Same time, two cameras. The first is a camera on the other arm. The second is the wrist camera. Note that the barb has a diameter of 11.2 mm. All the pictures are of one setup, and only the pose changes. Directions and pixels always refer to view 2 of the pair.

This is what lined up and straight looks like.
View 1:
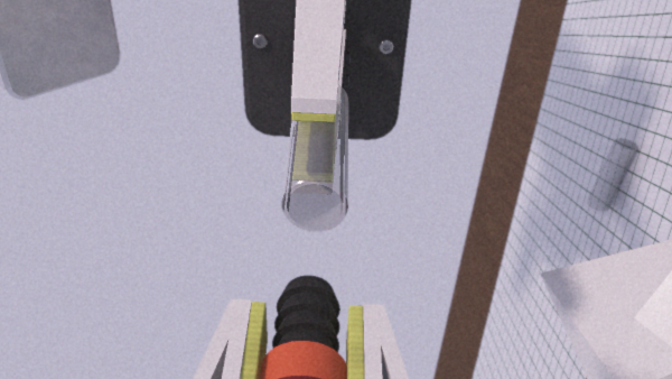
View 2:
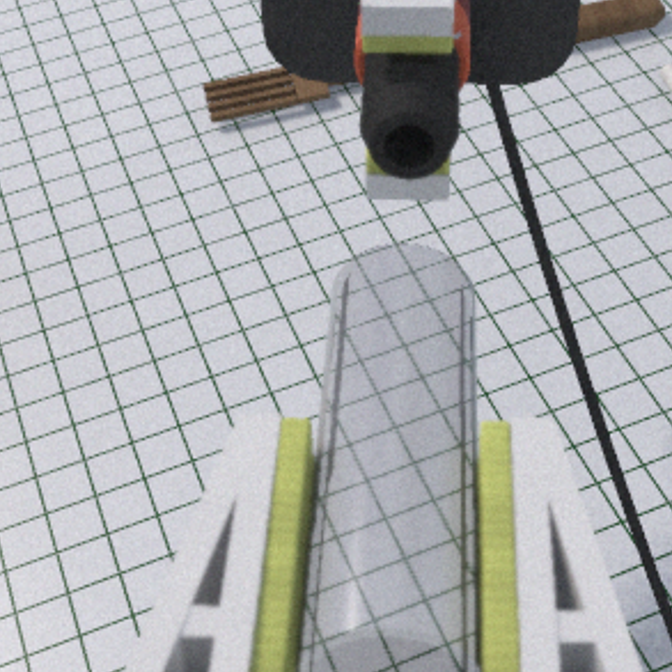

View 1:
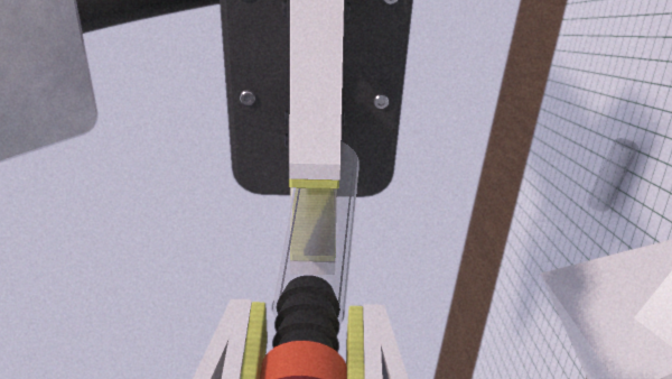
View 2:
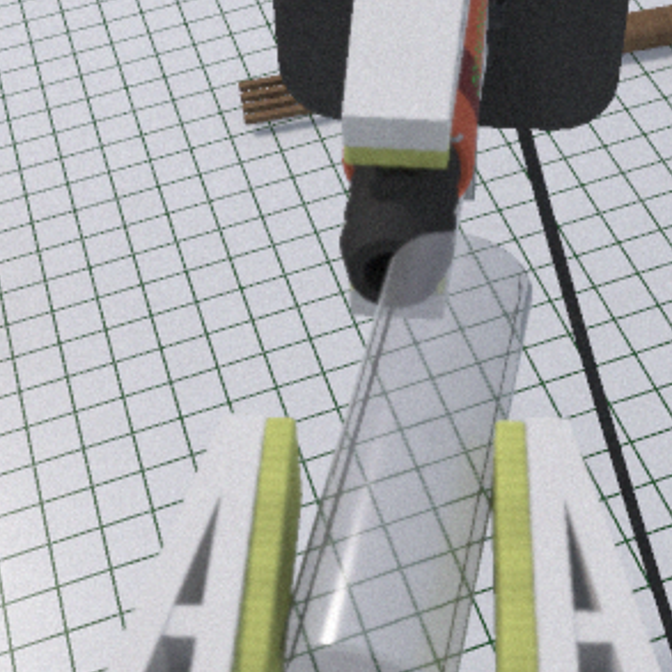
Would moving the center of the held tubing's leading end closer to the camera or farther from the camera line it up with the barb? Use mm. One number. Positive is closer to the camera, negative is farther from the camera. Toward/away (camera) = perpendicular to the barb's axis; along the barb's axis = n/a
-0.7
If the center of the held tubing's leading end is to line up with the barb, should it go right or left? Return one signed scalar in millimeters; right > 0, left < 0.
-6.5
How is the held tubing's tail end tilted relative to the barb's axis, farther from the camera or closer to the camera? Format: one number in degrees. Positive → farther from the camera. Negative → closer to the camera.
4

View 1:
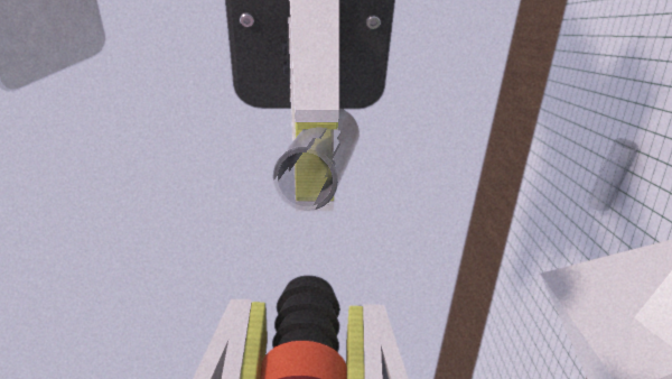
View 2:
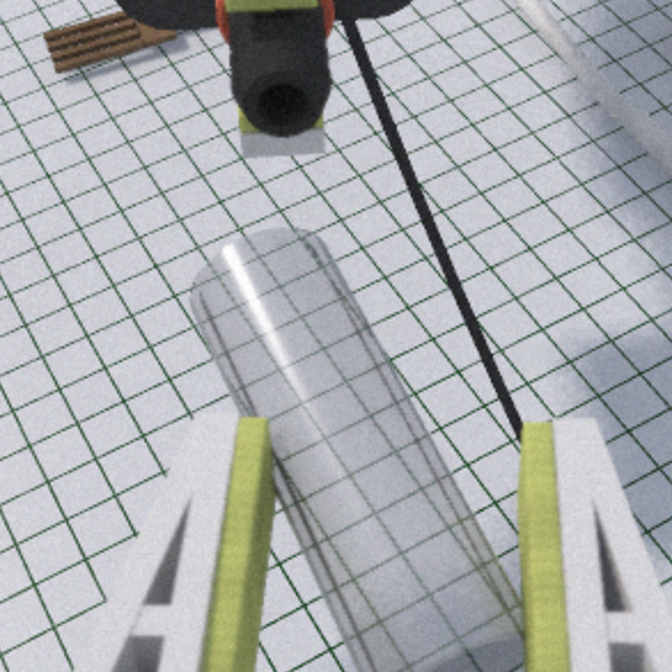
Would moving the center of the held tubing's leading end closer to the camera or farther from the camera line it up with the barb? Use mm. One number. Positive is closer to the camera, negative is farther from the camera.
-2.2
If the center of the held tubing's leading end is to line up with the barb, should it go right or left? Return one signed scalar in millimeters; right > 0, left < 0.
3.5
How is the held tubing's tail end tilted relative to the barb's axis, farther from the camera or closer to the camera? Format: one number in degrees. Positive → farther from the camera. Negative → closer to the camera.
8

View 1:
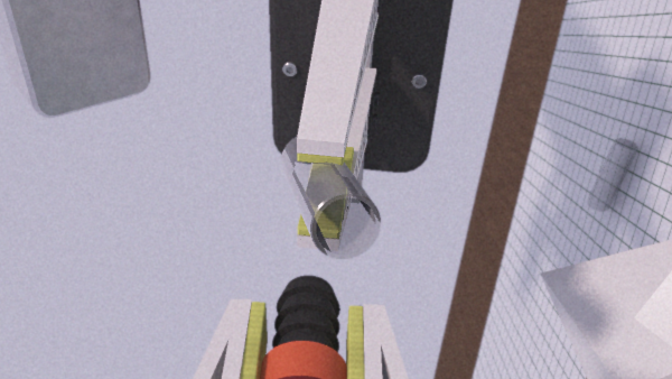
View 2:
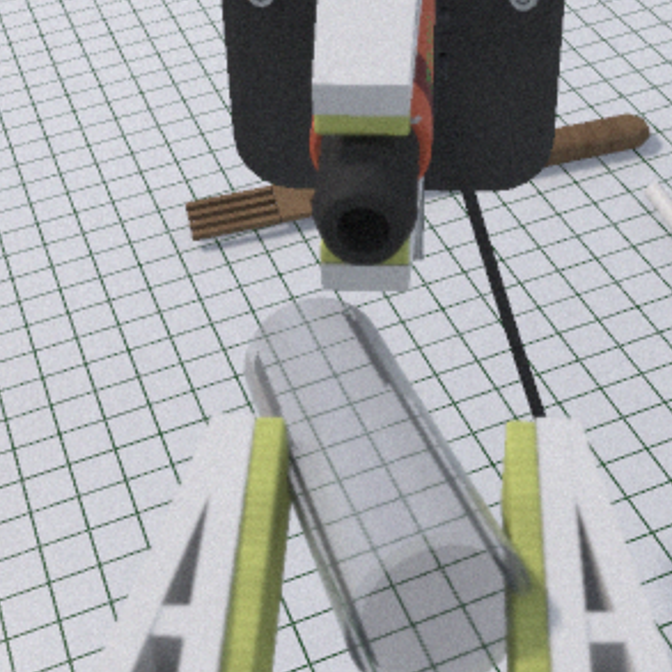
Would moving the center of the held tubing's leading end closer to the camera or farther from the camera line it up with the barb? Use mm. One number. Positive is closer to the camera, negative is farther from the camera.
6.8
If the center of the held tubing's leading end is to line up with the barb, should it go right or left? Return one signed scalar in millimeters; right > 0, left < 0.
3.5
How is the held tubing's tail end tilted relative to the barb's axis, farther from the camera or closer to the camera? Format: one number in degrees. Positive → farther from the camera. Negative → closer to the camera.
-14
